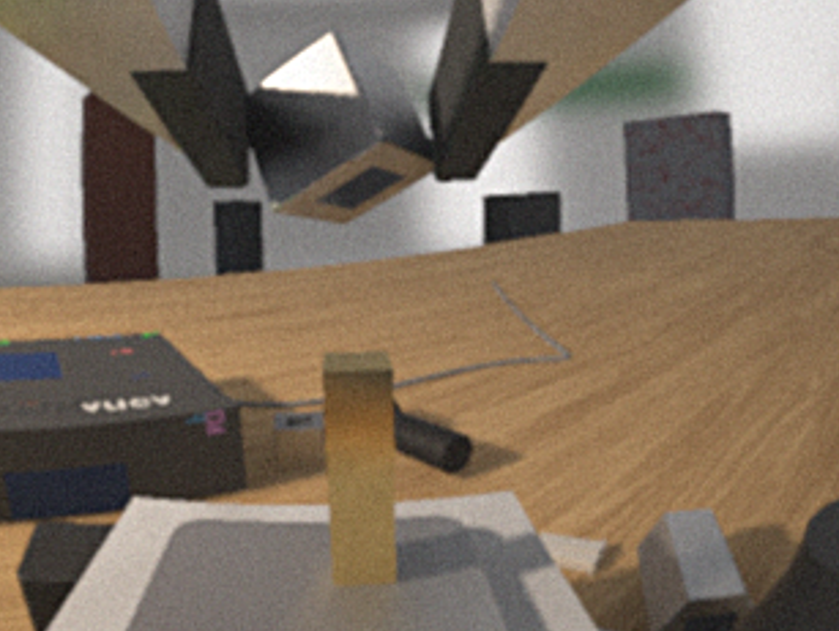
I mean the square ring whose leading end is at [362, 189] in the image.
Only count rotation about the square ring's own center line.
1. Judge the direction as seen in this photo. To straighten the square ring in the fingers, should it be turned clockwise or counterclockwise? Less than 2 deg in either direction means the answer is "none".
Clockwise

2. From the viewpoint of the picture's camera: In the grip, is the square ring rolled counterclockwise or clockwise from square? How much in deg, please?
Counterclockwise, 34 deg
